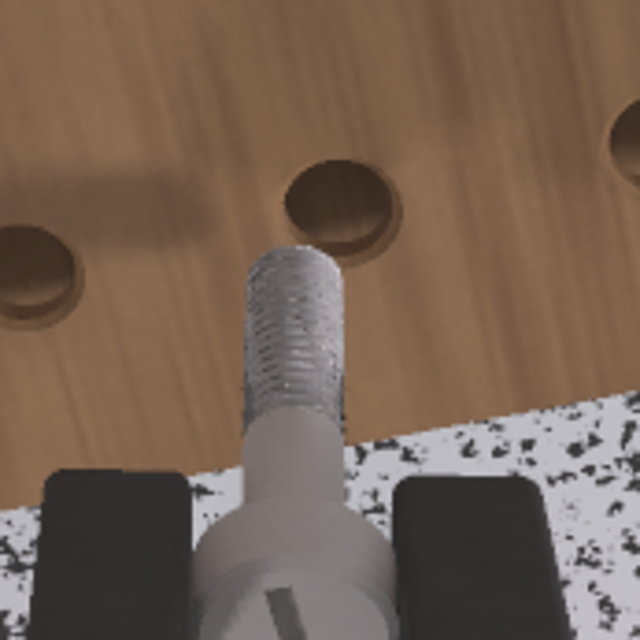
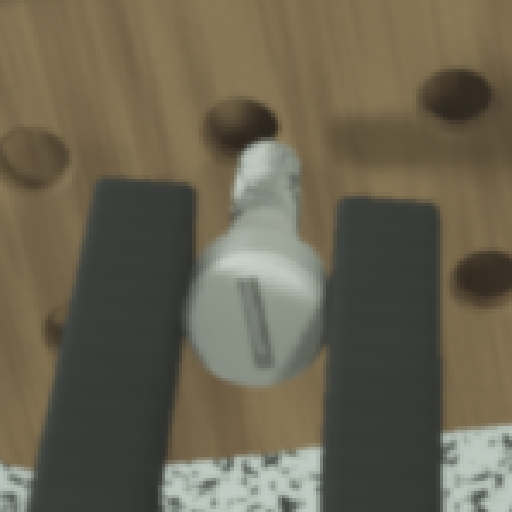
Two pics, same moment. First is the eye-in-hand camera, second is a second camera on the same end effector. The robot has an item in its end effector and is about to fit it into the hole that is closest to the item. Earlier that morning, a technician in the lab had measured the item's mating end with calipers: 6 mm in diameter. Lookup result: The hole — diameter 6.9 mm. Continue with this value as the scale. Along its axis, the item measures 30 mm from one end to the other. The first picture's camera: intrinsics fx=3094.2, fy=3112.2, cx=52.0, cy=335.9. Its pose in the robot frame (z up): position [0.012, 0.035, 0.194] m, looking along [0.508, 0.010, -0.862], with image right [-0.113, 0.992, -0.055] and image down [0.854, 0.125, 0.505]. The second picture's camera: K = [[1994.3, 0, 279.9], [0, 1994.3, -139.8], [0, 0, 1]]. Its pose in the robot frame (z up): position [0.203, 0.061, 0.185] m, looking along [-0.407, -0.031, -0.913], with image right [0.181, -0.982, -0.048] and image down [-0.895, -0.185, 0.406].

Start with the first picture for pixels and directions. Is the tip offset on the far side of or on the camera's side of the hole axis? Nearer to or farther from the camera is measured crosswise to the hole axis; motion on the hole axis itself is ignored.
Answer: far side
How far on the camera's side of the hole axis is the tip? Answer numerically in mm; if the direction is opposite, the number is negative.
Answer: -0.6
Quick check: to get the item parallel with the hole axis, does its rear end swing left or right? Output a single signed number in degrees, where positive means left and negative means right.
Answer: -1
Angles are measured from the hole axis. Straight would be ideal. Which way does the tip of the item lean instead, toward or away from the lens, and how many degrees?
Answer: Toward the lens, 10°
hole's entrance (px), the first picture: (338, 213)
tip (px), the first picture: (294, 279)
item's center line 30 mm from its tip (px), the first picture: (293, 635)
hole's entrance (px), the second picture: (243, 133)
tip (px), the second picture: (269, 170)
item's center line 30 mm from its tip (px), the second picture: (256, 321)
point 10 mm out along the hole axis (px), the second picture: (236, 192)
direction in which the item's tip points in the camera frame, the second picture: [0.03, -0.24, 0.97]
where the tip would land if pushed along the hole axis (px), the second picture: (273, 128)
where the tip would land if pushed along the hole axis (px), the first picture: (292, 223)
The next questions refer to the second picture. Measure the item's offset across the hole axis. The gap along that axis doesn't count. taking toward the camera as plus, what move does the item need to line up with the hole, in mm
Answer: -0.9 mm
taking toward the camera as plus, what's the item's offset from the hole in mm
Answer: +0.9 mm
